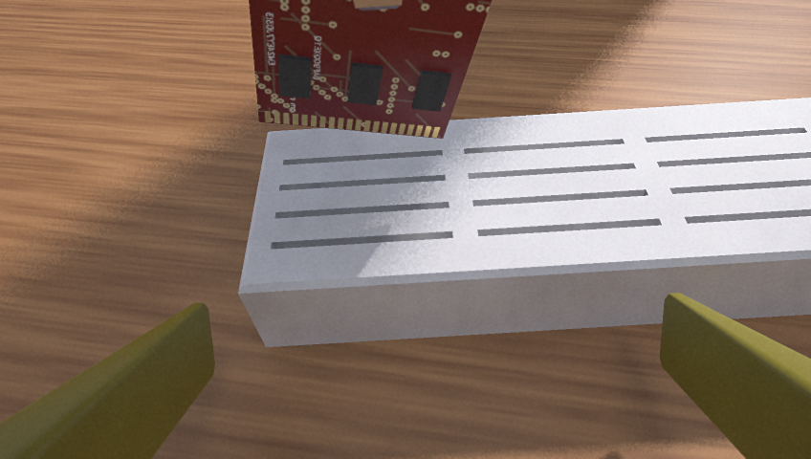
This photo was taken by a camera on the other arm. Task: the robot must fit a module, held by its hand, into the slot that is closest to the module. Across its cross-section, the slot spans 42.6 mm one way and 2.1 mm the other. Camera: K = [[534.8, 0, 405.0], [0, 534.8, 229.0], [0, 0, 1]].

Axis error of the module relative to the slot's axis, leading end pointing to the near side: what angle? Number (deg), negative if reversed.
-10
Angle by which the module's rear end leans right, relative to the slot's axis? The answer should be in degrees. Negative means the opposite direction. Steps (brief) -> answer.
Leading end at (353, 128)
20 mm back along its center line: (362, 61)
If it were straight, that would be at (341, 51)
The difference has a component of 19.0 px right
At about 5.0 px/mm, that's 19.0 / 5.0 = 3.8 mm
Its rear end leans asin(3.8 / 20) = 11° that way, so its leading end points left
Final answer: 11
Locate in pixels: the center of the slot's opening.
(362, 182)
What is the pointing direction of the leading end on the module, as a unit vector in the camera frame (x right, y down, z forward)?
[-0.17, 0.51, 0.84]
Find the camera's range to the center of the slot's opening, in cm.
13.8 cm
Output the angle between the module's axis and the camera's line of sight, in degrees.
42
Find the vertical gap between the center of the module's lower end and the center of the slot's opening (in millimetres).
17.7
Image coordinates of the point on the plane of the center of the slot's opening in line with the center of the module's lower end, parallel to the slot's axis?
(361, 182)
